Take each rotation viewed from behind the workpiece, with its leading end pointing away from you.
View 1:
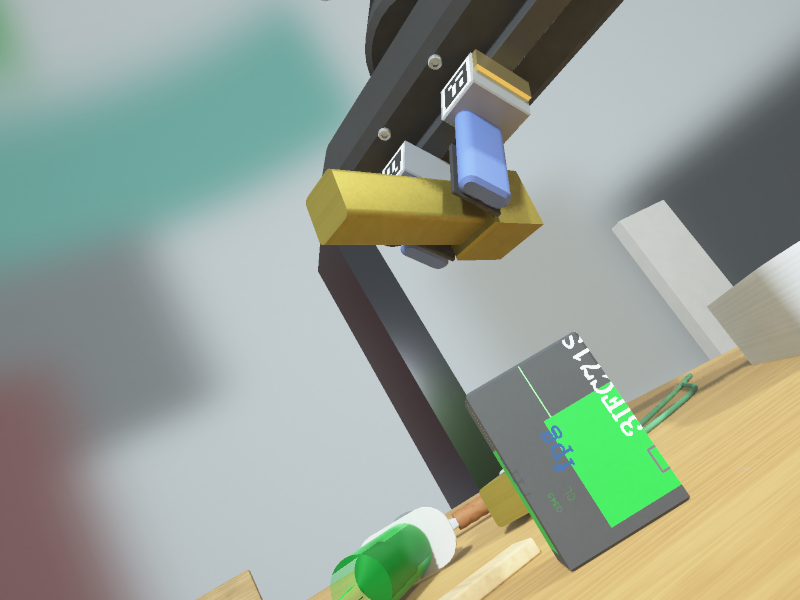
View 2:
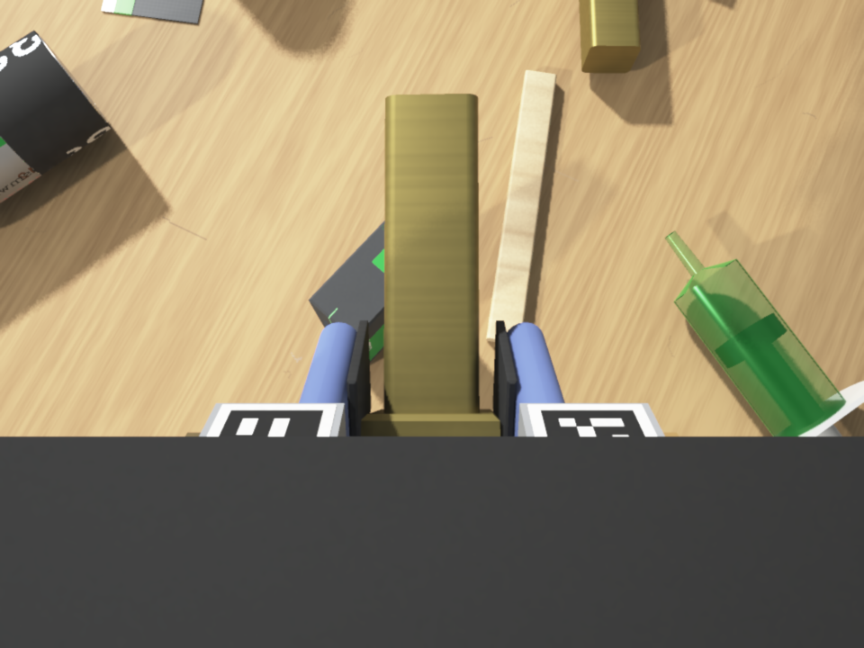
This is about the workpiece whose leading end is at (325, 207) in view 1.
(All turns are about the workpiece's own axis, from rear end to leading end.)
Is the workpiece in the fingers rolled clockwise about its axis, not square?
no
